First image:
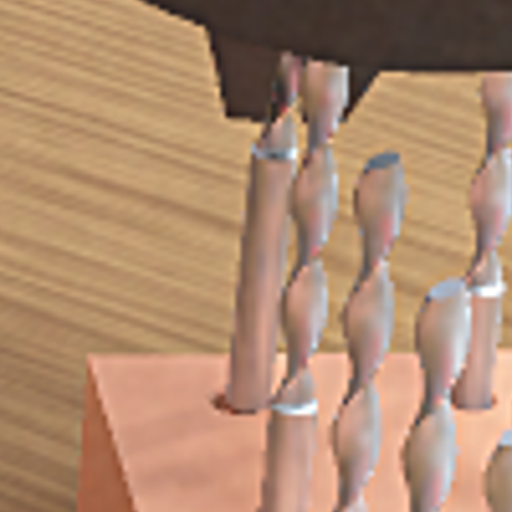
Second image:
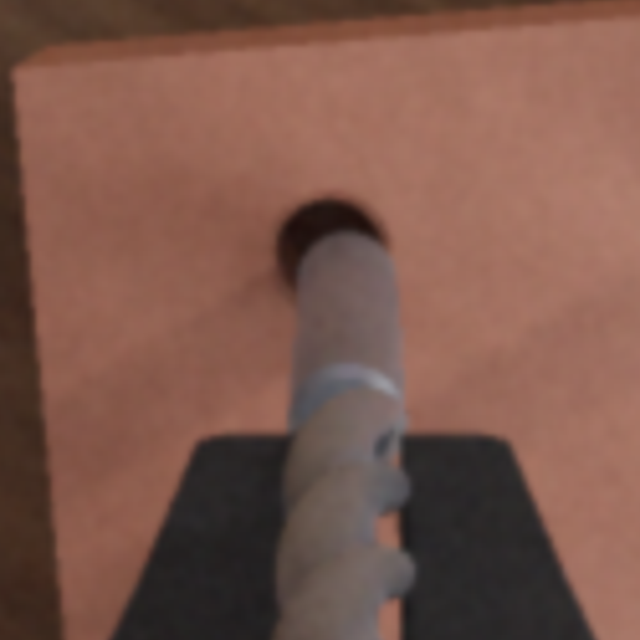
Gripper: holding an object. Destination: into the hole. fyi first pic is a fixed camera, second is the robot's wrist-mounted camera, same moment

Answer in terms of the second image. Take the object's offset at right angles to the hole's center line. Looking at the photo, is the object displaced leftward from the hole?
No
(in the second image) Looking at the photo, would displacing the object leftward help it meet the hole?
Yes
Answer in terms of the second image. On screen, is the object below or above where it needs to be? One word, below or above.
below
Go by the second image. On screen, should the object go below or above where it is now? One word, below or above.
above
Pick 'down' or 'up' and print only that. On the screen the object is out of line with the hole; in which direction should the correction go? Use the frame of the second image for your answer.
up
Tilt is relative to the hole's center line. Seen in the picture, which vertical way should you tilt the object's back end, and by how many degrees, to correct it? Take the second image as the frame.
Up, 4°
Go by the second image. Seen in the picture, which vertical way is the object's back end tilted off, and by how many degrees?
Down, 4°
